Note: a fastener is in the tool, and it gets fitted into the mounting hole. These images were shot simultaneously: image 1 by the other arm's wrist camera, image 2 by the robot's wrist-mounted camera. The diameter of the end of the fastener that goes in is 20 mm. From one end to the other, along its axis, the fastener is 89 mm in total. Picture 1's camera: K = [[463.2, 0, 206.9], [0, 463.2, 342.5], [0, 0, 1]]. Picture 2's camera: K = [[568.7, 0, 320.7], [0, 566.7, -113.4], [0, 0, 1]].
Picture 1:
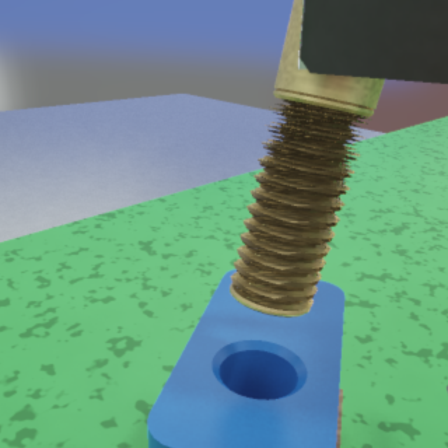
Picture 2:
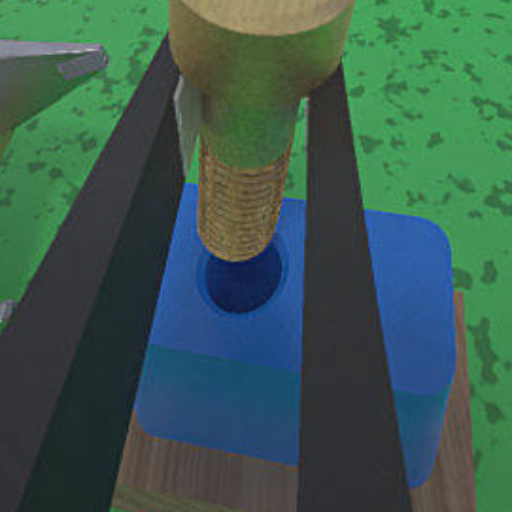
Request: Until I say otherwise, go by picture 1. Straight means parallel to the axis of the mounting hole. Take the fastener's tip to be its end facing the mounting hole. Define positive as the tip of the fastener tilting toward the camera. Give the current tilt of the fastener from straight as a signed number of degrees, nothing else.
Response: 8

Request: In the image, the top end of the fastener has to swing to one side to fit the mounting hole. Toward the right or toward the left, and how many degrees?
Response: Toward the left, 6°
